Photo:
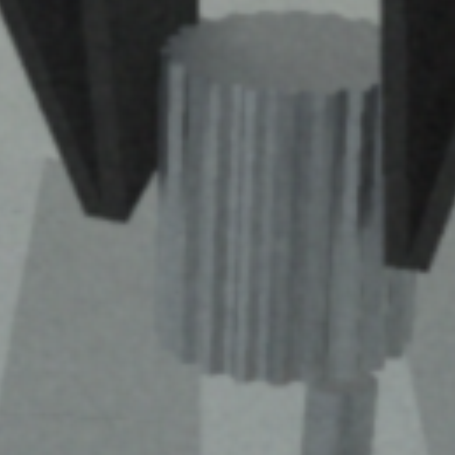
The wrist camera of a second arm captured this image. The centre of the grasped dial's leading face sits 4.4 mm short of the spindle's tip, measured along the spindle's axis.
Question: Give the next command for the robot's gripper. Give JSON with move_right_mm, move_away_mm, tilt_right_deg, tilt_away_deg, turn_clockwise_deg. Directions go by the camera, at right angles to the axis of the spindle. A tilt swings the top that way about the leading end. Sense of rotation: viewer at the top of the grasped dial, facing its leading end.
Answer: {"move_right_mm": 4.4, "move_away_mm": 2.0, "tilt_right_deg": 2, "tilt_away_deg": 3, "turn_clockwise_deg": 0}
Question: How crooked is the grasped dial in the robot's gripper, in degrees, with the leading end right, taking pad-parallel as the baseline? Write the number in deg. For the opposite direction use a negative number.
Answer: +1.4
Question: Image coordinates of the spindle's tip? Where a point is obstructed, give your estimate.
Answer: (342, 379)
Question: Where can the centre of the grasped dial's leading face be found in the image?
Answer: (284, 328)
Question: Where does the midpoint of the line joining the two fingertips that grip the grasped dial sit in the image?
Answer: (289, 171)
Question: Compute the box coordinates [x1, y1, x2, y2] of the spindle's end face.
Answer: [306, 364, 378, 394]
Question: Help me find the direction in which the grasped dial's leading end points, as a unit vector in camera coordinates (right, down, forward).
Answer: [-0.06, 0.97, 0.23]
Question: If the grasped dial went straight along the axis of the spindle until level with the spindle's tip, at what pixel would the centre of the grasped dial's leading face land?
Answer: (279, 386)
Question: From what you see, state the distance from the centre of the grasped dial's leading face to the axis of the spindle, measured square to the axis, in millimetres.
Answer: 4.9 mm
